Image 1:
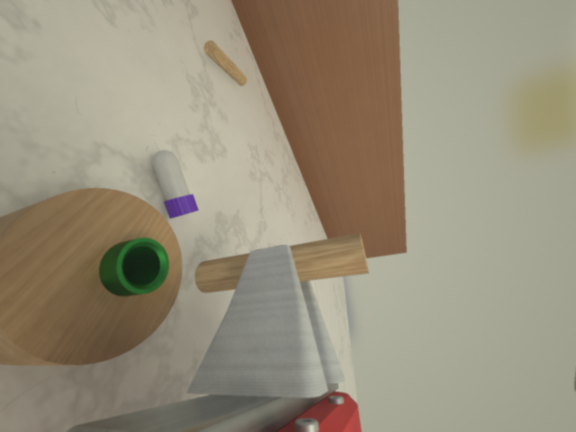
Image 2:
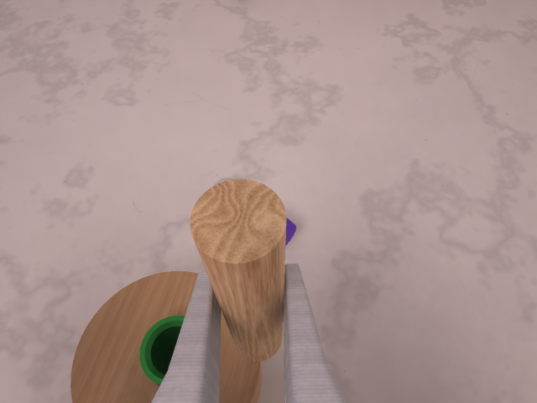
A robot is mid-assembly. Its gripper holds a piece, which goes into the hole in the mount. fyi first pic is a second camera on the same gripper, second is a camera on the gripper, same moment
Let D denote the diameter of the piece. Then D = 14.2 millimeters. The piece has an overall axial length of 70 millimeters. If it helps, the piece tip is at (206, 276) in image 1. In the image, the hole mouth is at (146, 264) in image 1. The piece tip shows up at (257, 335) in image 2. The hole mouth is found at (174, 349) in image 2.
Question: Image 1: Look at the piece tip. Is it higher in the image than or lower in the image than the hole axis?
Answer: lower
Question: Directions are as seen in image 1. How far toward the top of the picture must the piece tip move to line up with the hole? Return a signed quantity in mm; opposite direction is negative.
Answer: 8.7
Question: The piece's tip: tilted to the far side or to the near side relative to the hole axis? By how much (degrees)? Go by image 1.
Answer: far side, 1°
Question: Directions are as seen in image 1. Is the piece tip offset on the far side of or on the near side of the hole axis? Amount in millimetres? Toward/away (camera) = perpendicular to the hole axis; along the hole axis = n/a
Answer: far side, 23.9 mm
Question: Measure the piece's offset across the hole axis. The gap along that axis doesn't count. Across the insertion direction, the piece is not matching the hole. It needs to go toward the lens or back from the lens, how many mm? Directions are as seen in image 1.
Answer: Toward the lens, 23.9 mm.
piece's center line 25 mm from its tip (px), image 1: (254, 269)
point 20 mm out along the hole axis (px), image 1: (189, 256)
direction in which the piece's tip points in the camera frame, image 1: [-0.92, 0.21, 0.32]
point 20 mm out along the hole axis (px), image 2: (158, 331)
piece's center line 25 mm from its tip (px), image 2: (253, 309)
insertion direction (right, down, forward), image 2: [0.00, 0.53, 0.85]
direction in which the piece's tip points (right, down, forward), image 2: [0.02, 0.52, 0.85]
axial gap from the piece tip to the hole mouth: 6.2 mm
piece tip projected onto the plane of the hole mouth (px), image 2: (258, 341)
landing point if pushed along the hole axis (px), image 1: (195, 278)
